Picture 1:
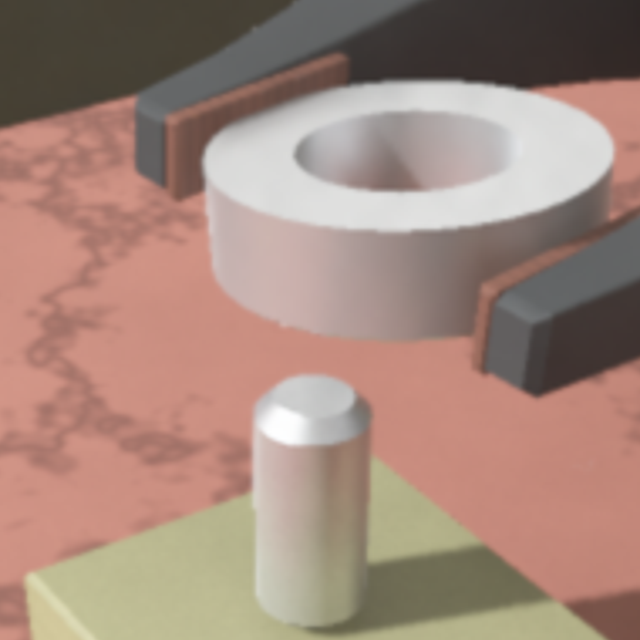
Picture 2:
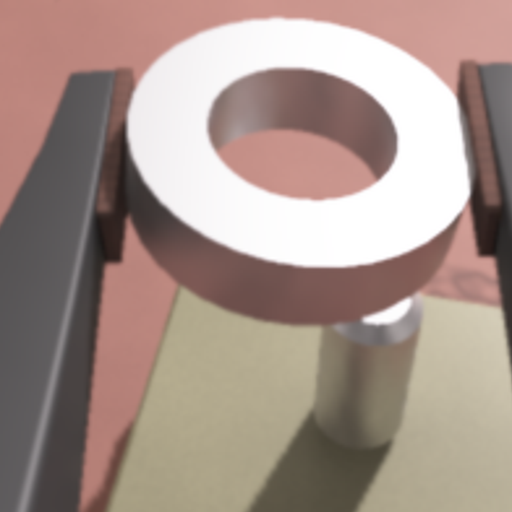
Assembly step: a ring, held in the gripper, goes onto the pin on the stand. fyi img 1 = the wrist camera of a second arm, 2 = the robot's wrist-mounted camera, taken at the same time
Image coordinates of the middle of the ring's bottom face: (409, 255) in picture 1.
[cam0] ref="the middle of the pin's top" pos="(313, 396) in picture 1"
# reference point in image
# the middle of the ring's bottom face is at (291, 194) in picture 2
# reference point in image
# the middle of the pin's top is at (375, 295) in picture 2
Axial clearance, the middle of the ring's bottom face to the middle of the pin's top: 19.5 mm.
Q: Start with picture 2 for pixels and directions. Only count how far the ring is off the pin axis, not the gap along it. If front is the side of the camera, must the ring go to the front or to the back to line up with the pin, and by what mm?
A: To the back, 2.5 mm.
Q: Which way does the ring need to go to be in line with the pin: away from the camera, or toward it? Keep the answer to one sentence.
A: It needs to go away from the camera.
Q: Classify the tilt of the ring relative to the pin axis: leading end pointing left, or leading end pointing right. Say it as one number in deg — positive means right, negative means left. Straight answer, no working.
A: -5
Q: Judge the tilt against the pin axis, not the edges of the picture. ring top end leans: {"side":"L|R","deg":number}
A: {"side":"R","deg":5}
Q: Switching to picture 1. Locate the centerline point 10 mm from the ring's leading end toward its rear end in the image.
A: (407, 149)
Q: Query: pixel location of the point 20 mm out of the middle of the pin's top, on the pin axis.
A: (316, 215)
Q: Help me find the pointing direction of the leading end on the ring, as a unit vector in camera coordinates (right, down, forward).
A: [0.04, 0.77, 0.64]
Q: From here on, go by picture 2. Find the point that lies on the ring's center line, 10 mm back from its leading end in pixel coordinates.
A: (303, 130)
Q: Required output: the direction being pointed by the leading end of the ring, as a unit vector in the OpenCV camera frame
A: [-0.12, 0.70, 0.71]
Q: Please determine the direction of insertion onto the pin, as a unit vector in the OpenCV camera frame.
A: [-0.03, 0.70, 0.71]
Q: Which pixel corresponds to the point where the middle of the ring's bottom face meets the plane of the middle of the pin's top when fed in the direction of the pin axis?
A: (285, 301)
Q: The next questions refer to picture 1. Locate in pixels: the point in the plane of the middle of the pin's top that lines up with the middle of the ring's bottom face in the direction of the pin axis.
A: (399, 433)
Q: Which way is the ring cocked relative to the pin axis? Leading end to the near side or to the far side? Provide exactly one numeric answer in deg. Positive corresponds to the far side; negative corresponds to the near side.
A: -4
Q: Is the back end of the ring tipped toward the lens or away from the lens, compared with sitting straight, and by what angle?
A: Away from the lens, 4°
